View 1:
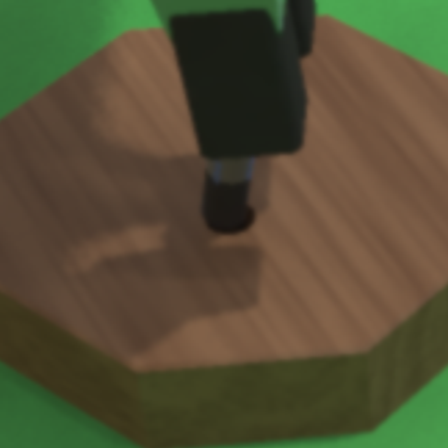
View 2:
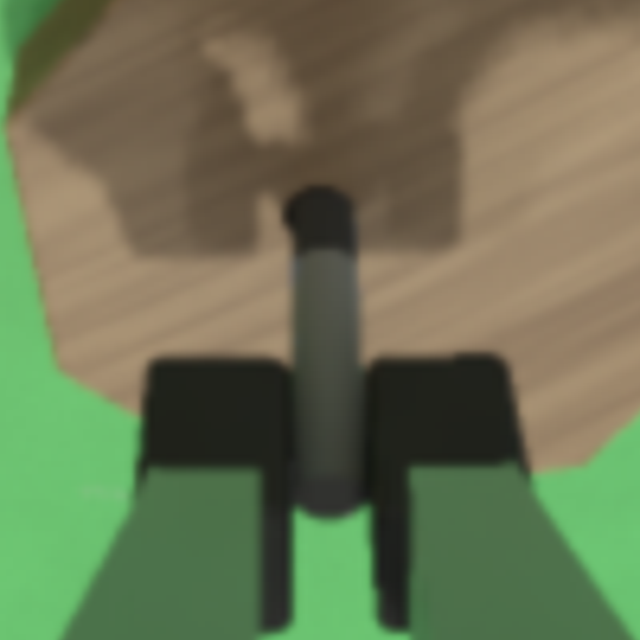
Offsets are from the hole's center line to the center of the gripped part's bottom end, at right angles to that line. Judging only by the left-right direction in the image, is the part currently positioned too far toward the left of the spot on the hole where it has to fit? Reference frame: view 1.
Yes
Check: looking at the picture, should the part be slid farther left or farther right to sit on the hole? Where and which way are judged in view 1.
Farther right
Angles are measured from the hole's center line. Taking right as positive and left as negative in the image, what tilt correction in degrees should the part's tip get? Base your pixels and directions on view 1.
10°
